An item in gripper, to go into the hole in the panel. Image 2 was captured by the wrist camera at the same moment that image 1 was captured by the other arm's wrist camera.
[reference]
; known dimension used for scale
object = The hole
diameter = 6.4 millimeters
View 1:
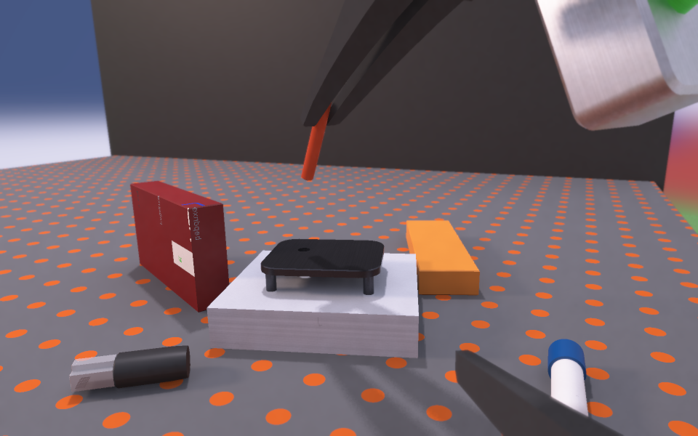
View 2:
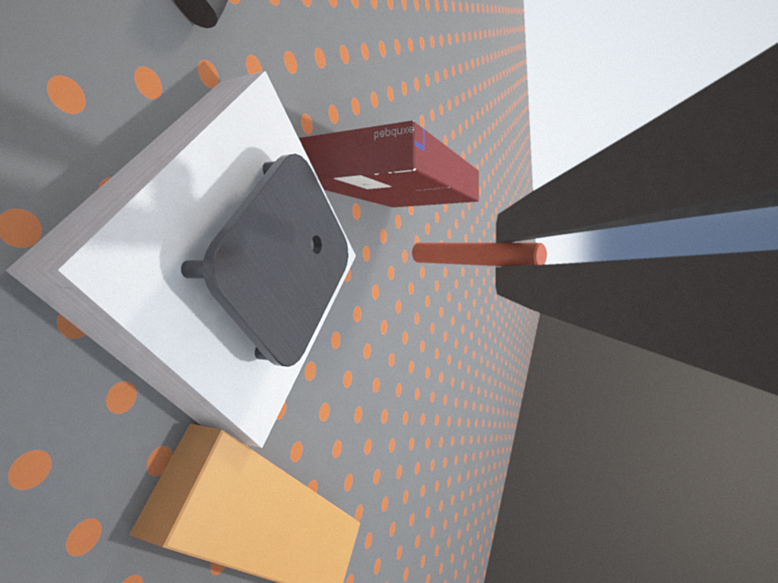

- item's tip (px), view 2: [417, 252]
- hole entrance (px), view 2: [316, 244]

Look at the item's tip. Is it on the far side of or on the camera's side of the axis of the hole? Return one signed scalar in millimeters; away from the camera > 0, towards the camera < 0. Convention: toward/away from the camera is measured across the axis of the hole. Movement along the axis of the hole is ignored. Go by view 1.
2

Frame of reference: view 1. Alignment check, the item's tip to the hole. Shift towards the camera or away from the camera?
towards
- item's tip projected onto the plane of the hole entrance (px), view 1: [309, 248]
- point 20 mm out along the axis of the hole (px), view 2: [369, 242]
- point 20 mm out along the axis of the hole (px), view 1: [302, 211]

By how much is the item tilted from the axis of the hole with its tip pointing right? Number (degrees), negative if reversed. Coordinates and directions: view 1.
-14
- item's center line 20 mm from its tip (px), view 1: [315, 141]
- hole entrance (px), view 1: [303, 249]
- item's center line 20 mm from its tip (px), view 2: [471, 253]
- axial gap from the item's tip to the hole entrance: 37 mm
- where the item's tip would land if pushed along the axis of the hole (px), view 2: [317, 254]

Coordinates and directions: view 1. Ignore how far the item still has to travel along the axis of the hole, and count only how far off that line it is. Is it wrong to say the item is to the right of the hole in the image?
No
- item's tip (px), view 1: [307, 178]

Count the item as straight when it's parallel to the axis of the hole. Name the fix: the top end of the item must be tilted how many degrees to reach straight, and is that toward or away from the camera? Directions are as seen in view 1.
17 degrees away from the camera

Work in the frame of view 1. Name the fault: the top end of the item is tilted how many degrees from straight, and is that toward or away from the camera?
17 degrees toward the camera
